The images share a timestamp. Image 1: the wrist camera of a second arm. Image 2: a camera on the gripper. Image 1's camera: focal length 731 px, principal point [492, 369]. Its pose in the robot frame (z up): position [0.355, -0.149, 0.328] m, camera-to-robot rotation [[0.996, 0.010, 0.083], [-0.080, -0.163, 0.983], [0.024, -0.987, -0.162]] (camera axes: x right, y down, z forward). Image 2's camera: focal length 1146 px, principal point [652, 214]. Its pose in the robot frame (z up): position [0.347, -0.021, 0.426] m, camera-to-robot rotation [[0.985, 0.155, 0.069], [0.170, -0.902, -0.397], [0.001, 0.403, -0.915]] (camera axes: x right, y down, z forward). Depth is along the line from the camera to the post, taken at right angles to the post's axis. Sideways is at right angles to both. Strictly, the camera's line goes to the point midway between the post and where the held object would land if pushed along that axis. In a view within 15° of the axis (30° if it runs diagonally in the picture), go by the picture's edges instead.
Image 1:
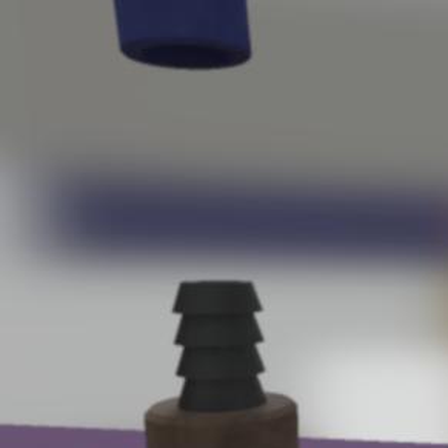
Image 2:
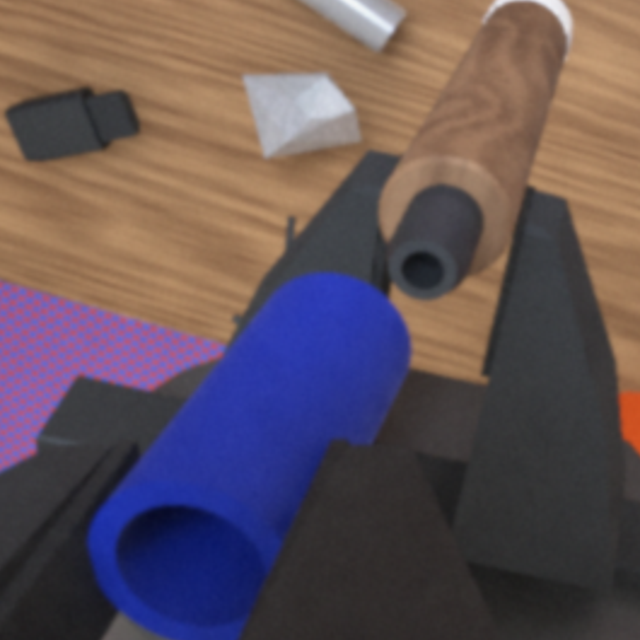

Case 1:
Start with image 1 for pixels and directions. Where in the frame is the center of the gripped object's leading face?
[188, 56]

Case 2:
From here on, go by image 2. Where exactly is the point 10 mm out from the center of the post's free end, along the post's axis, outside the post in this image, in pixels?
[401, 319]

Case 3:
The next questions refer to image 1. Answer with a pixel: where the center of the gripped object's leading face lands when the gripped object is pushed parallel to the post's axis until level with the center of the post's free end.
[200, 279]

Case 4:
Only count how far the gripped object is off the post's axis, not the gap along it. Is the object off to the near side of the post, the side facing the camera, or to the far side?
far

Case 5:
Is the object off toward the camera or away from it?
away

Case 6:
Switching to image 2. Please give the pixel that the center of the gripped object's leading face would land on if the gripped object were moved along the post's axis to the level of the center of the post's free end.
[397, 226]

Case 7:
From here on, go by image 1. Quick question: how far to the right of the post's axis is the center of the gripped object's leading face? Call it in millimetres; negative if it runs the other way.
-1.6

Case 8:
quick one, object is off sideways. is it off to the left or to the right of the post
to the left

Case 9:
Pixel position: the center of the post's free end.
[216, 281]

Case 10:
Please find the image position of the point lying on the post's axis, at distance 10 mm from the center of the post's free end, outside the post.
[211, 178]

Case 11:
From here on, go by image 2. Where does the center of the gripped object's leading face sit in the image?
[336, 339]

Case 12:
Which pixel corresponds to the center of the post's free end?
[422, 270]

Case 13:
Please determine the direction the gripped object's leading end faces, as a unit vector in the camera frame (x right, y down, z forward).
[0.07, -0.40, 0.91]

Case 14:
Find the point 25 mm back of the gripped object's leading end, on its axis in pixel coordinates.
[202, 549]

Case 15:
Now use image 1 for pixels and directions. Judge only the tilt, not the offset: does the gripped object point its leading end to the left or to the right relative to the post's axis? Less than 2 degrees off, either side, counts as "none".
right

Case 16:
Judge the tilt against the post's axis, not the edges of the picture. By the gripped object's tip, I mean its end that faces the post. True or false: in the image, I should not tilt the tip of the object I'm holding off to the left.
False

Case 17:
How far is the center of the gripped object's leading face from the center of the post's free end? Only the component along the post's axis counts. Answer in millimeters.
22.2 mm

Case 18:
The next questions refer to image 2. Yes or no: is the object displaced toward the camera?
Yes

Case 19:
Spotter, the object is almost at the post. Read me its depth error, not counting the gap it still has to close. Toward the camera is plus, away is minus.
+3.2 mm
